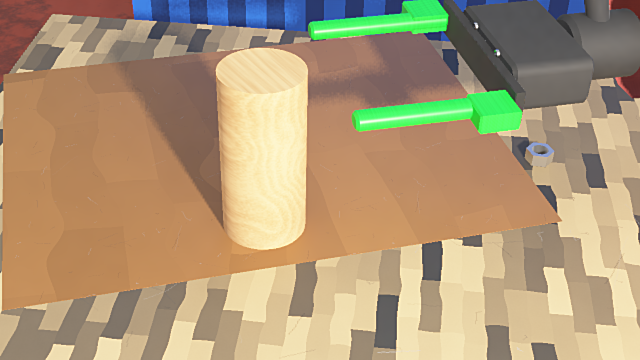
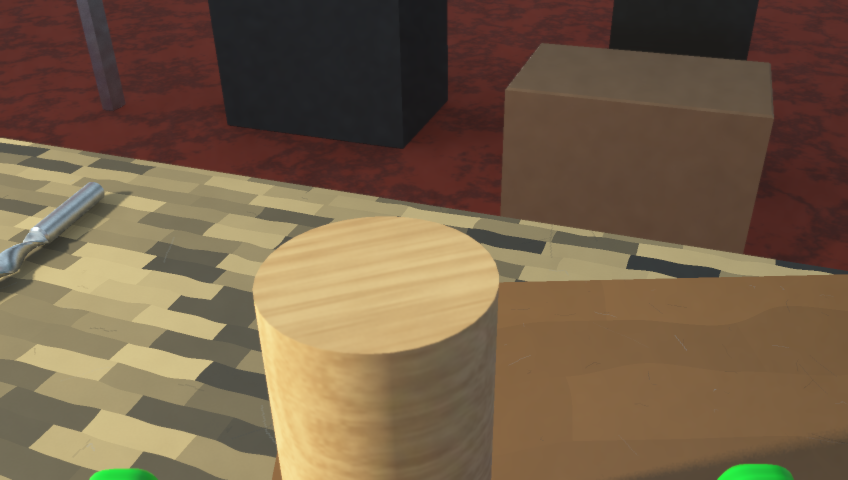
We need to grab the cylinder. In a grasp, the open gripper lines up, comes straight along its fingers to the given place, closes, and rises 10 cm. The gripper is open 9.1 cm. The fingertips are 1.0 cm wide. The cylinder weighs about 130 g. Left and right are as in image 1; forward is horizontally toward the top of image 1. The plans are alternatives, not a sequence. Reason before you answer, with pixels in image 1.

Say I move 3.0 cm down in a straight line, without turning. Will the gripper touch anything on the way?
Path of the gripper's tip: (330, 72) to (328, 117)
Height above the table: 9.4 cm to 6.3 cm
Nothing is in the way.
Answer: No.

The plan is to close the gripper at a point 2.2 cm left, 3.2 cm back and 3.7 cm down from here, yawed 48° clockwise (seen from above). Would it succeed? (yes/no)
Open fingertips: (239, 196) and (335, 122)
Their height above the table: 5.7 cm
Way in: clear.
The fingers overlap it by 0.6 cm from their tips.
They meet a corner or a slope.
That's too steep for friction to hold.
Answer: no
